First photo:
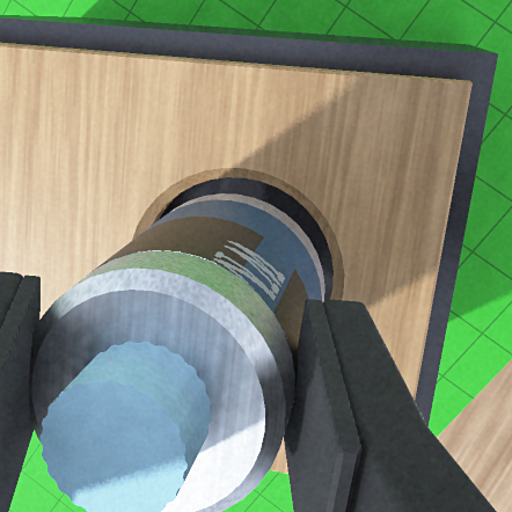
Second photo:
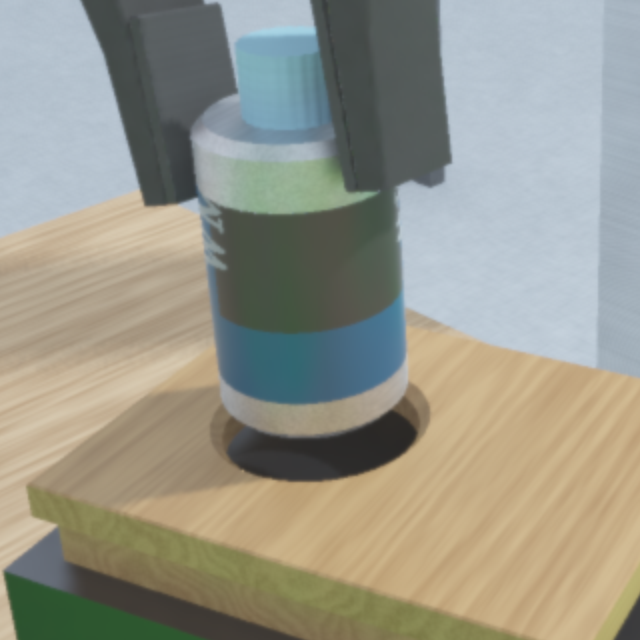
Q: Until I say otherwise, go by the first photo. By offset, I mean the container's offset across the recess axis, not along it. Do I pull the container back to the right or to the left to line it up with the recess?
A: left

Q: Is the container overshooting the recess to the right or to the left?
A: right
